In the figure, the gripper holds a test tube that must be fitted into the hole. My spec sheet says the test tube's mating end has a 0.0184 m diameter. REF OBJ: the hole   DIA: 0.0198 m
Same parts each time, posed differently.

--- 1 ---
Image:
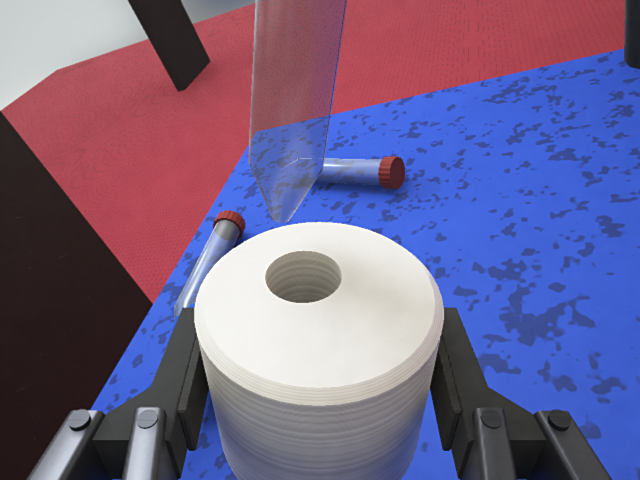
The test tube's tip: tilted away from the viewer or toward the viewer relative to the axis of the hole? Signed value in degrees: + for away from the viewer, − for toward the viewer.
-2

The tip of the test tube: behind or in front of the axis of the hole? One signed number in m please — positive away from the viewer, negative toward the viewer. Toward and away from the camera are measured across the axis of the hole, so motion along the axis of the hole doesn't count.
+0.012

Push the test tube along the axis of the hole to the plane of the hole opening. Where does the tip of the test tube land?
(282, 245)

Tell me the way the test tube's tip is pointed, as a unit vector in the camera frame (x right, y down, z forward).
[-0.12, 0.81, 0.58]

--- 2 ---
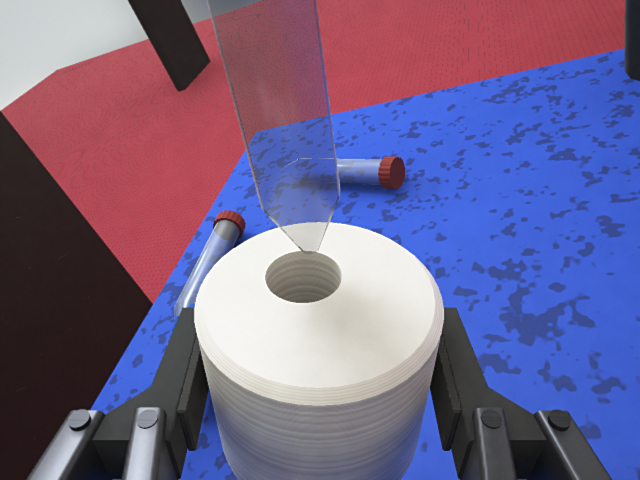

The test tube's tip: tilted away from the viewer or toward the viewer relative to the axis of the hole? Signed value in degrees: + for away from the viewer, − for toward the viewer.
+3

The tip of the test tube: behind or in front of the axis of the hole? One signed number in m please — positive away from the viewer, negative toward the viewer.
0.000

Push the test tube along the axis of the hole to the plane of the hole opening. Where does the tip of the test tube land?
(310, 273)

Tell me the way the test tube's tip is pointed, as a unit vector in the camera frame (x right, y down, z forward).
[0.13, 0.74, 0.66]

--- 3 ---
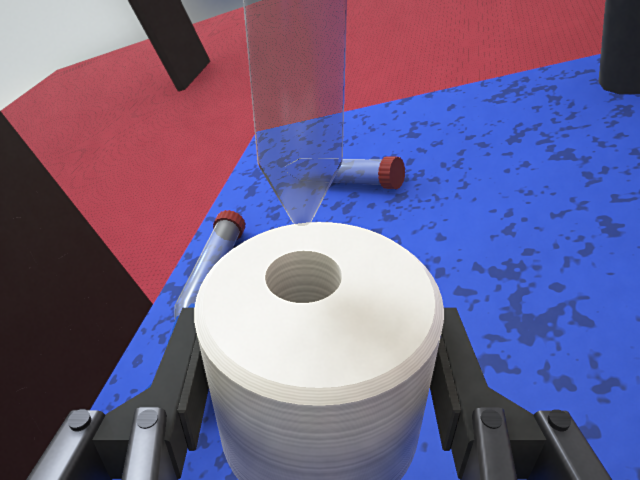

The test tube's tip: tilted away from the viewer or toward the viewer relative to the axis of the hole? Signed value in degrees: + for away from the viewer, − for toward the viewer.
0

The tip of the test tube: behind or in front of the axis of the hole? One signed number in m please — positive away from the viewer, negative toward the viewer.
0.000

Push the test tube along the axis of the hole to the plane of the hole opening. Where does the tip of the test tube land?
(303, 275)

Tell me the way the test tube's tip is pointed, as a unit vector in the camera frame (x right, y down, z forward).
[0.00, 0.79, 0.61]
